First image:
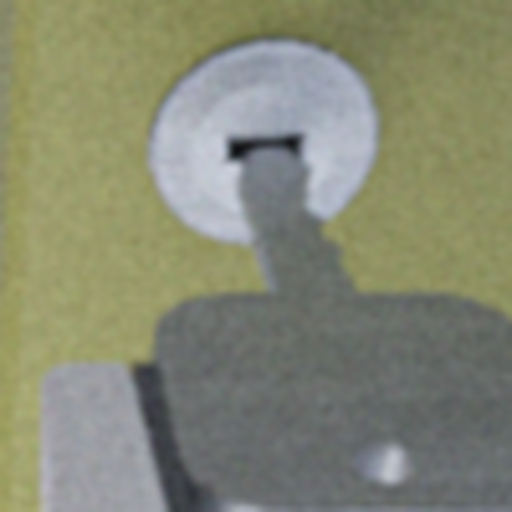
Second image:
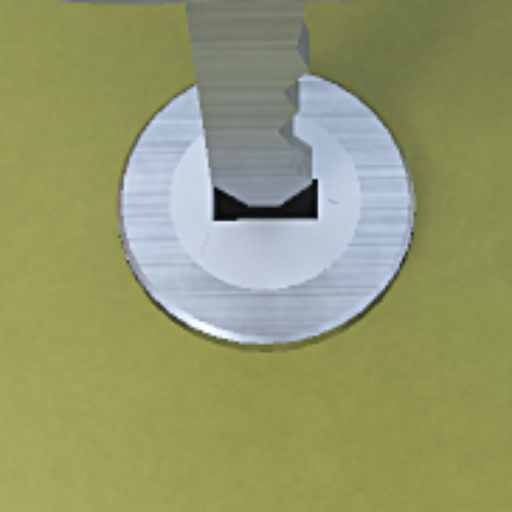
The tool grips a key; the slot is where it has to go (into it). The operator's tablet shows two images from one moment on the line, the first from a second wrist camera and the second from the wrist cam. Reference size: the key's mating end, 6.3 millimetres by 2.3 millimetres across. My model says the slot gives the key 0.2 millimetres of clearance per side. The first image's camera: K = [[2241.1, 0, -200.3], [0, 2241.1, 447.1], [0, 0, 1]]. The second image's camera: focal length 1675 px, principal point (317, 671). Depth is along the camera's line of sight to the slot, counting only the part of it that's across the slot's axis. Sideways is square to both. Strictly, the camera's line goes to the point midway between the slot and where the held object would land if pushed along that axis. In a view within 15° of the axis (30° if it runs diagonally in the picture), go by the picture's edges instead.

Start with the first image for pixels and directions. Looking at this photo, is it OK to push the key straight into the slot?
Yes. It's lined up and straight, so guide it straight in.
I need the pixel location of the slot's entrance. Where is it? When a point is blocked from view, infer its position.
(264, 149)
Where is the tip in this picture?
(268, 160)
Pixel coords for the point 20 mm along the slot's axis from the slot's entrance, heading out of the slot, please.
(308, 273)
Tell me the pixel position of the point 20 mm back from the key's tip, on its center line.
(312, 286)
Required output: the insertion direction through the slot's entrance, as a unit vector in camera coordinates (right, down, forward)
[0.00, -0.59, 0.81]
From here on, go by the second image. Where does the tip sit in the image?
(264, 188)
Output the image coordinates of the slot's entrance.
(265, 199)
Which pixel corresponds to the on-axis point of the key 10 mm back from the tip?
(258, 108)
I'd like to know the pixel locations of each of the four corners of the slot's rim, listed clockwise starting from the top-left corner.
(212, 180), (317, 178), (318, 219), (212, 220)
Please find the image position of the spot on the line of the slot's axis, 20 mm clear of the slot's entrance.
(252, 28)
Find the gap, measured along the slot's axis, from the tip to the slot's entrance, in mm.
1.9
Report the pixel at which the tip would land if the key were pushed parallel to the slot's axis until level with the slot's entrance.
(265, 201)
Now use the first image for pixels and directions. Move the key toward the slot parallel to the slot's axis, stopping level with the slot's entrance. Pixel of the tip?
(264, 150)
